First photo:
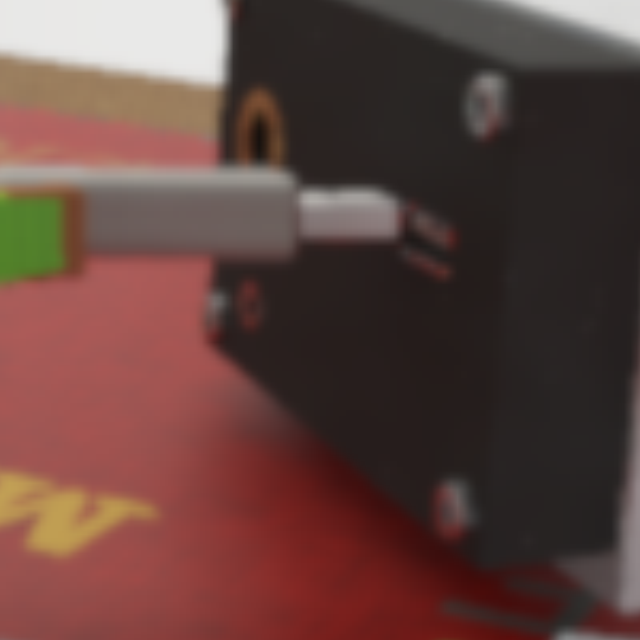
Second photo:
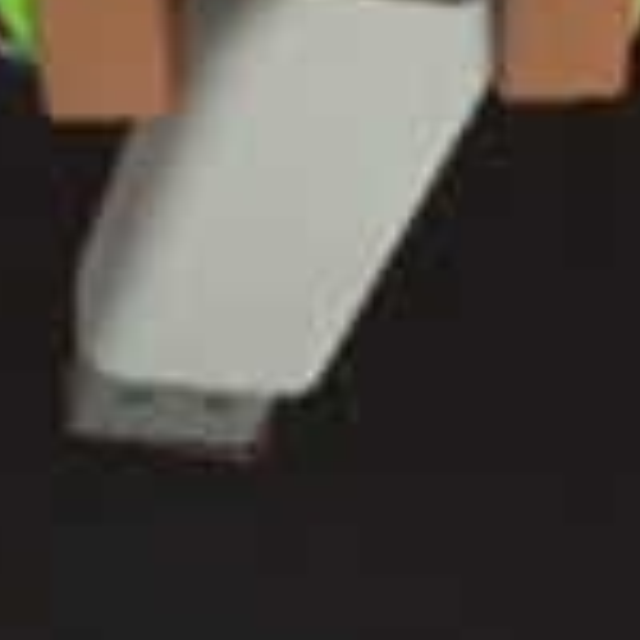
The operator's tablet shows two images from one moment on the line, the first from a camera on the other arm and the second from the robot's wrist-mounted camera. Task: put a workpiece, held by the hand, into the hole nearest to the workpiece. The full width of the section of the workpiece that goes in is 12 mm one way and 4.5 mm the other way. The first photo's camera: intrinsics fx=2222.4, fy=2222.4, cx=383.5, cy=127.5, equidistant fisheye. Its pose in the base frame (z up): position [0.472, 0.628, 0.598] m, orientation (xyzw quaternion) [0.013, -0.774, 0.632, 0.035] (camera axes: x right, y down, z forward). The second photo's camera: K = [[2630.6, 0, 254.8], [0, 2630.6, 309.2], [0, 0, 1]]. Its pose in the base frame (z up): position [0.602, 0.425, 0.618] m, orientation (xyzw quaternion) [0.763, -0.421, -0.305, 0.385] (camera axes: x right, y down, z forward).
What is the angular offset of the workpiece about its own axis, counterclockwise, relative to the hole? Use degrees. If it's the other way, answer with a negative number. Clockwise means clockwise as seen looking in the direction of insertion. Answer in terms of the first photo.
9

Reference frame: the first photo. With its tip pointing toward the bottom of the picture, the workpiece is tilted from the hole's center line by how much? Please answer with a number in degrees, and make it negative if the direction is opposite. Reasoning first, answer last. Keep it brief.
Tip at [384, 215]
30 mm back along its center line: [134, 212]
If it were straight, that would be at [145, 224]
The difference has a component of 13.1 px toward the top of the picture
At about 8.72 px/mm, that's 13.1 / 8.72 = 1.5 mm
Its back end leans asin(1.5 / 30) = 3° that way, so its tip points toward the bottom of the picture
So: 3

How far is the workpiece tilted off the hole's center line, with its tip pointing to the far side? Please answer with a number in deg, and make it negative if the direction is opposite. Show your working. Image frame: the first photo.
If it were straight, the workpiece would be seen about 65° from end-on
It's seen about 74° from end-on
Its back end leans 74 - 65 = 9° to the far side, so its tip points to the near side
So: -9

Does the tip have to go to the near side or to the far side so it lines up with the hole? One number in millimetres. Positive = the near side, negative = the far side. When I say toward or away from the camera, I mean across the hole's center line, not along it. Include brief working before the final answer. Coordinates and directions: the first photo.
The first photo: tip at [384, 215], hole at [424, 239]
The second photo: tip at [158, 409], hole at [169, 409]
Let g be the gap along the axis, d the offset away from the first photo's camera, and s the offset downward in the first photo
s ≈ -3.1 mm
In the first photo it looks 4.7 mm out along the axis: 0.9 g + 0.44 d = 4.7
In the second photo it looks -0.7 mm across the axis (right is positive): 0.98 d - 0.19 s = -0.7
Solving: g = 5.9 mm, d = -1.3 mm
So: -1.3

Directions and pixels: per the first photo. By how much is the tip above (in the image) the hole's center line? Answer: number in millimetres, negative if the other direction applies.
3.1
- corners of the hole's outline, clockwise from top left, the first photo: [403, 206], [449, 231], [446, 273], [400, 246]
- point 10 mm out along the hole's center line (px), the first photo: [348, 242]
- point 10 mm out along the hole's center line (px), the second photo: [175, 334]
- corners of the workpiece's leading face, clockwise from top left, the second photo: [68, 368], [248, 387], [249, 449], [66, 431]
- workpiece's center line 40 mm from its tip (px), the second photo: [320, 67]
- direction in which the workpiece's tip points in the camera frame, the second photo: [-0.24, 0.47, 0.85]
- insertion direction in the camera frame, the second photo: [-0.07, 0.51, 0.86]
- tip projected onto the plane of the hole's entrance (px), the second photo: [155, 451]
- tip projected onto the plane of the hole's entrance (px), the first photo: [428, 213]
